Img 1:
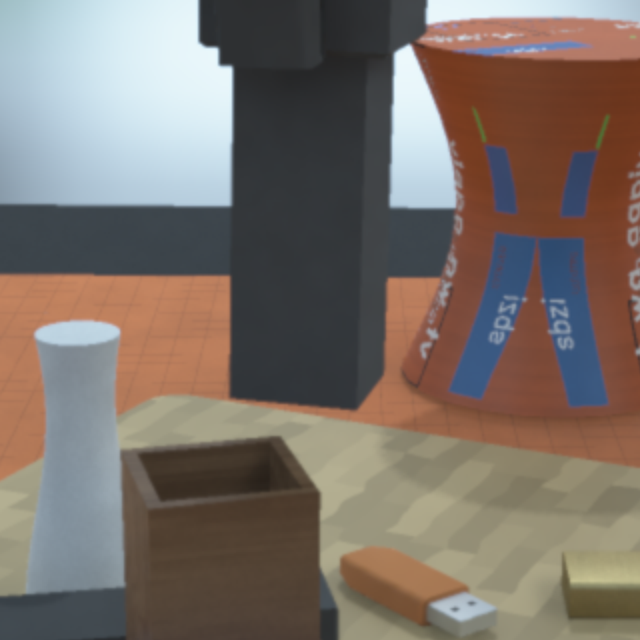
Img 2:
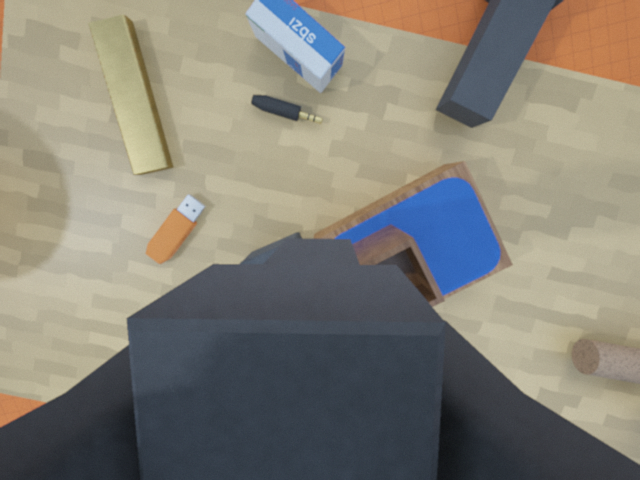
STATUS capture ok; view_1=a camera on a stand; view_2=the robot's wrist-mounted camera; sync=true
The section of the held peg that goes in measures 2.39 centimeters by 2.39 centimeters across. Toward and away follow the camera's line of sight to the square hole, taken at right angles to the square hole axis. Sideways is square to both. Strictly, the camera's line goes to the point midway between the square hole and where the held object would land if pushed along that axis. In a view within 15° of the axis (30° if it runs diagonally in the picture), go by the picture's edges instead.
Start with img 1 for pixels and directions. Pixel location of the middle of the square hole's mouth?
(217, 470)
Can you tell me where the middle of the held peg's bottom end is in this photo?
(308, 386)
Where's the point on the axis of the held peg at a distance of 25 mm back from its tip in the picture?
(311, 256)
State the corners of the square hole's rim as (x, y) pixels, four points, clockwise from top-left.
(136, 452), (269, 441), (302, 488), (160, 502)
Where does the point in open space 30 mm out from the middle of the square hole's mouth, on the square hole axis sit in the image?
(214, 304)
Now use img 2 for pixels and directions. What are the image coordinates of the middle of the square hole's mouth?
(396, 286)
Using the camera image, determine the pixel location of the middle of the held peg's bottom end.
(318, 269)
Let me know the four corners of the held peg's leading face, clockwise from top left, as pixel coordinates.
(286, 238), (350, 238), (349, 300), (287, 299)
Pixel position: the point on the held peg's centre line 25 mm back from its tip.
(315, 289)
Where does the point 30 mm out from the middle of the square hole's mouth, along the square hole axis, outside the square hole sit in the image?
(417, 315)
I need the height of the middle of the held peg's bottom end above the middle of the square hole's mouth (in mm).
6.0
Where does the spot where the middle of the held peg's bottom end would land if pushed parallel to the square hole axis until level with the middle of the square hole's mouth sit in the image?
(318, 266)
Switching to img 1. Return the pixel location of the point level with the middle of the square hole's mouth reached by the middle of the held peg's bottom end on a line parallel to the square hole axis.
(308, 416)
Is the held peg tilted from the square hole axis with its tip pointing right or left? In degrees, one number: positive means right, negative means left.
-1
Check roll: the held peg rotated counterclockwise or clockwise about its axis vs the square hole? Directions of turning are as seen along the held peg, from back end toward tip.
clockwise
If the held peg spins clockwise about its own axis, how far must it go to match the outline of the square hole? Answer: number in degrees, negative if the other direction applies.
-28
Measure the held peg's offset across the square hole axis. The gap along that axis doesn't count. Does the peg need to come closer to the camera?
Yes.
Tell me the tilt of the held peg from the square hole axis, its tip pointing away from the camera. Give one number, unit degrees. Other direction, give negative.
-1
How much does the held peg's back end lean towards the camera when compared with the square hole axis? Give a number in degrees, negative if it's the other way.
-1
